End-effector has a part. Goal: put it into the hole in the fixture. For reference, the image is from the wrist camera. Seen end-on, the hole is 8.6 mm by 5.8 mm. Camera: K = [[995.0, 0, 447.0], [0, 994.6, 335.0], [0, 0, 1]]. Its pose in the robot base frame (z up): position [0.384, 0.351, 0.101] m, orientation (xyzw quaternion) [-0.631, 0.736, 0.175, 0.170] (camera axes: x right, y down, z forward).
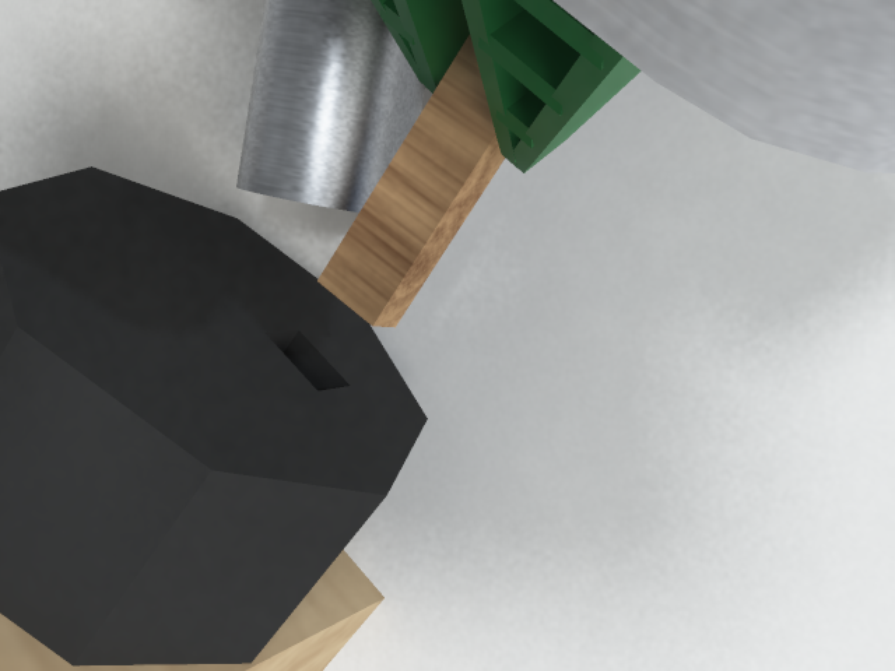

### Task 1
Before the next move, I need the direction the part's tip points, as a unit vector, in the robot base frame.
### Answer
[-0.72, 0.69, 0.09]
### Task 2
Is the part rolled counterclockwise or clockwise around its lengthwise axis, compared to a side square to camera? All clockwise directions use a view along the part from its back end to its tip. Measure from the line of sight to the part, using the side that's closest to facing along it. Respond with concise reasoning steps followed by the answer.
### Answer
Across its tip, its midline runs from (329, 282) to (384, 326)
Square to the camera, that would run from (323, 283) to (389, 325)
So it's rolled about 26° clockwise
Final answer: clockwise
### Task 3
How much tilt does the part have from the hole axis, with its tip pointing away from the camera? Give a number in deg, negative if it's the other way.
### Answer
-7
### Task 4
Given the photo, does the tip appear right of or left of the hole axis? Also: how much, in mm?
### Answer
0.7 mm right
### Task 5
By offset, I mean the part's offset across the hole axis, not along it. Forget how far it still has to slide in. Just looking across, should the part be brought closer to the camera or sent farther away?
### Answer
farther away
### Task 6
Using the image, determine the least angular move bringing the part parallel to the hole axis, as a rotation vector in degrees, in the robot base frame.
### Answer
[-4, -3, -6]
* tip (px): (356, 304)
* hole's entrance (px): (308, 359)
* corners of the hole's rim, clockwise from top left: (264, 332), (299, 330), (350, 385), (317, 391)
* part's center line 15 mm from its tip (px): (439, 174)
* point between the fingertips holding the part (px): (491, 110)
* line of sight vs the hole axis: 64°
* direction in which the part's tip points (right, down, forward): [-0.54, 0.81, 0.23]
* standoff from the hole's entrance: 8.8 mm
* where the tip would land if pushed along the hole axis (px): (309, 370)
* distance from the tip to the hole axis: 2.0 mm
